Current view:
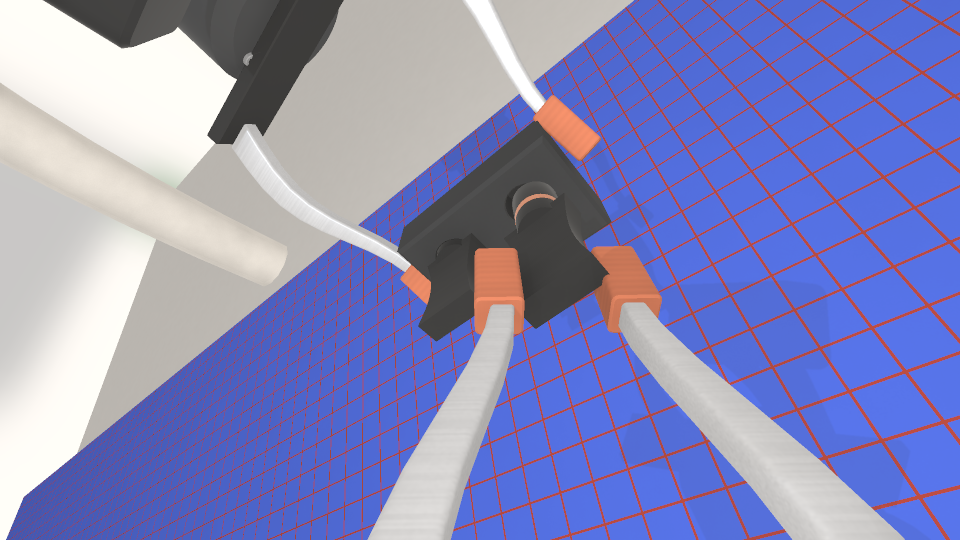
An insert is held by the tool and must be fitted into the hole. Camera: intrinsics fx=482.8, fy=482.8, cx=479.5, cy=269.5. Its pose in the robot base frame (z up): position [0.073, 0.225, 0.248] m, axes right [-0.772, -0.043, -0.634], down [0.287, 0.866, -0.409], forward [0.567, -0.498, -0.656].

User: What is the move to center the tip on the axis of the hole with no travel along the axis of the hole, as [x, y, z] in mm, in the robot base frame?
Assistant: [3.8, 2.5, -3.1]
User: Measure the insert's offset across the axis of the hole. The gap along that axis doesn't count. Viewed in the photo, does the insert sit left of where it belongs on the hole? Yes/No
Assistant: No
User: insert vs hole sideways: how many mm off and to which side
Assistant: 2.4 mm, right
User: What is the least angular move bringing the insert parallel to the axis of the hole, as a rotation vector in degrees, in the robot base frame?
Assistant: [-1, 1, -2]
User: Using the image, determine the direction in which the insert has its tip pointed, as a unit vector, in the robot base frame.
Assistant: [0.36, -0.87, -0.33]
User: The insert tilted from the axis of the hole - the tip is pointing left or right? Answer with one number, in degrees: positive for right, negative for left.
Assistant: -2
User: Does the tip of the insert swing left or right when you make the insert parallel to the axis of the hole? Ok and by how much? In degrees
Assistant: Right, 2 degrees
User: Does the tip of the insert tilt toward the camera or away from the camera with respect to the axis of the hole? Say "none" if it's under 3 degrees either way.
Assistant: none
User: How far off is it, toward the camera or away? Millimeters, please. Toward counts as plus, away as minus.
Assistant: +5.0 mm
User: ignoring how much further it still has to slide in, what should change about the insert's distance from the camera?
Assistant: make it farther
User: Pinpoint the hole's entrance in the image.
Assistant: [527, 204]
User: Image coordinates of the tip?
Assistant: [534, 200]
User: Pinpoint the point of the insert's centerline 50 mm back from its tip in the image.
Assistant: [562, 291]
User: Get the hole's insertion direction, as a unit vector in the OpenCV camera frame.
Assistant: [0.00, -0.55, 0.84]
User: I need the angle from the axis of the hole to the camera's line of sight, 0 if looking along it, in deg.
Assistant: 26 degrees
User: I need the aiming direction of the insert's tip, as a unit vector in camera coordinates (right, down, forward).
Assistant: [-0.03, -0.52, 0.85]
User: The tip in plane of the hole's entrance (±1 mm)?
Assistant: No
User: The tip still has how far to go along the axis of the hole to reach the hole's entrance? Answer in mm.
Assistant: 8.7 mm
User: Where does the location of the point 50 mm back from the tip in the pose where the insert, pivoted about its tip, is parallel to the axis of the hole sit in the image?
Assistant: [556, 297]
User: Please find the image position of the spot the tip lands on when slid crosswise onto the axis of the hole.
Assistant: [529, 216]
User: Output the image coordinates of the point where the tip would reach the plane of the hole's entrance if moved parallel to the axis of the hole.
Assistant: [531, 189]
